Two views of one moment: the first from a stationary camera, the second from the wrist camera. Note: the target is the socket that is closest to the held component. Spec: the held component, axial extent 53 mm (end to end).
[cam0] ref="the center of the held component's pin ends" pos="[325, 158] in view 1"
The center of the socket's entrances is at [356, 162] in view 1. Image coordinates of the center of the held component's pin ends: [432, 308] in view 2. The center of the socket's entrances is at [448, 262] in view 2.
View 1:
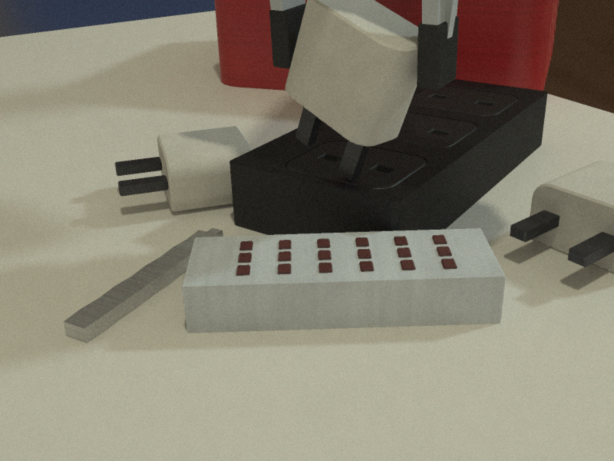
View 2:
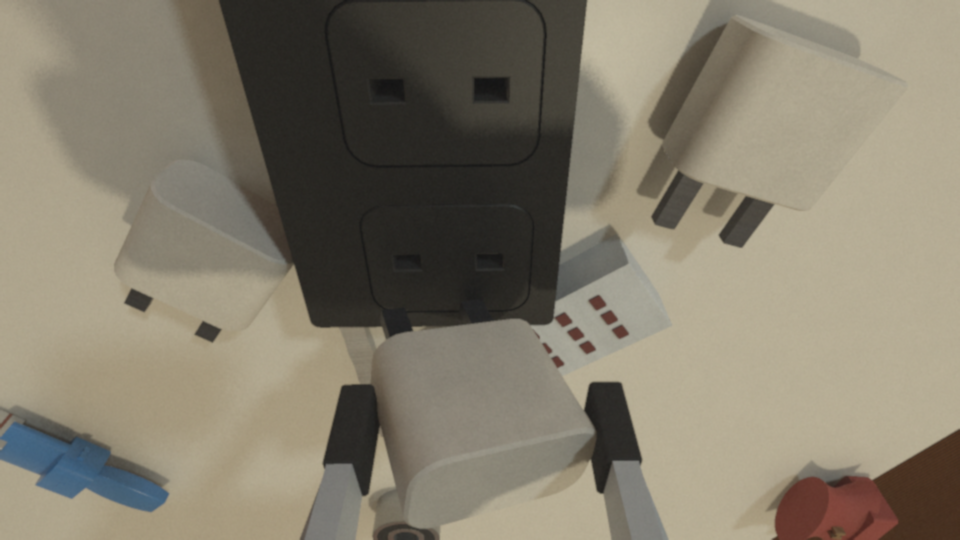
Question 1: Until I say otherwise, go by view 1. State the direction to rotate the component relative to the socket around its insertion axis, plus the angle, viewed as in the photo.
counterclockwise, 10°
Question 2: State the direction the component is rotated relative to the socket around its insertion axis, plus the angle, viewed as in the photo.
clockwise, 10°
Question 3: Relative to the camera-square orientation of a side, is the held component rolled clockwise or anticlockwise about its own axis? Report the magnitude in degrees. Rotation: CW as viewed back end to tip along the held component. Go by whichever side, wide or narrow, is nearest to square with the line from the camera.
Clockwise, 36 degrees
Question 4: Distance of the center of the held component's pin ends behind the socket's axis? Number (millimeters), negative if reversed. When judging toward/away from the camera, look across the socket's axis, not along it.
-7.5
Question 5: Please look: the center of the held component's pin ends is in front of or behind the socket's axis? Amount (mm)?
In front, 7.5 mm
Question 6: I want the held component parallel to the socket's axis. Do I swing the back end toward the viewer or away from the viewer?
Away
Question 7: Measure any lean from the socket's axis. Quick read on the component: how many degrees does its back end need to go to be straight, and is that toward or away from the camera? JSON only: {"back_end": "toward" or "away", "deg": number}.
{"back_end": "away", "deg": 12}
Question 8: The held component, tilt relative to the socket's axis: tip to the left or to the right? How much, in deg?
Left, 16 degrees
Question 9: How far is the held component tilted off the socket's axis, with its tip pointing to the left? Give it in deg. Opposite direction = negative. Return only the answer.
16
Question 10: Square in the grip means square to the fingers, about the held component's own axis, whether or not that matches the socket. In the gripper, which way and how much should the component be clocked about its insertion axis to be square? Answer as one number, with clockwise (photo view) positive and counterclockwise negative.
-10°
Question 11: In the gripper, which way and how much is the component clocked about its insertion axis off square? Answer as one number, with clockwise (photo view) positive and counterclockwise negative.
10°
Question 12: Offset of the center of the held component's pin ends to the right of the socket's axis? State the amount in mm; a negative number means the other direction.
-10.6
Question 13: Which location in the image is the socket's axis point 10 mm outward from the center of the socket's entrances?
[356, 136]
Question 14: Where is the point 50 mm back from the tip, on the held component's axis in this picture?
[368, 24]
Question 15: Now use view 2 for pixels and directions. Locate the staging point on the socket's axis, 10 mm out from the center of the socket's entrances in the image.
[447, 286]
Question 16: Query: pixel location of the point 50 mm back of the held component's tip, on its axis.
[500, 468]
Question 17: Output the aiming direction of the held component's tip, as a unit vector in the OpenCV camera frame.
[-0.34, -0.59, 0.73]
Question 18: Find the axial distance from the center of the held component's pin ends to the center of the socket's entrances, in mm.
4.8 mm
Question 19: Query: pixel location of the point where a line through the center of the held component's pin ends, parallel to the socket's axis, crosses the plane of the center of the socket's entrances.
[433, 297]
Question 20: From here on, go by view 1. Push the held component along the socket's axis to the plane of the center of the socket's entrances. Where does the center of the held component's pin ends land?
[326, 171]
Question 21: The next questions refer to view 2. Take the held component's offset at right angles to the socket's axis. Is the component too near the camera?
No
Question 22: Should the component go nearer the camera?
Yes
